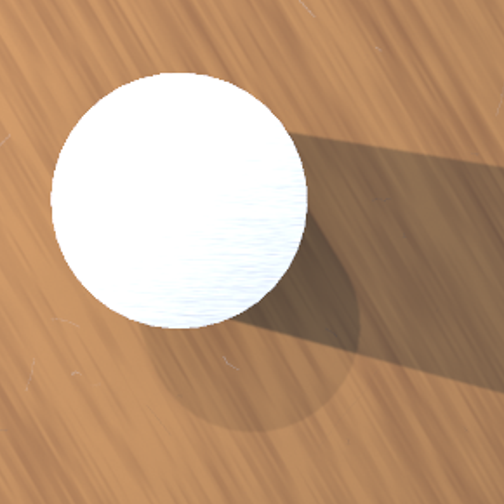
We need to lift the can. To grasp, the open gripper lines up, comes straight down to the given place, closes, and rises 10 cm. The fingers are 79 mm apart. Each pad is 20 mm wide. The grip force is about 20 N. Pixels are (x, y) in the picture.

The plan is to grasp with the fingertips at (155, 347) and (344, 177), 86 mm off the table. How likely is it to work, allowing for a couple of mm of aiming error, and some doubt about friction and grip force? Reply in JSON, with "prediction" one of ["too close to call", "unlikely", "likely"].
{"prediction": "too close to call"}
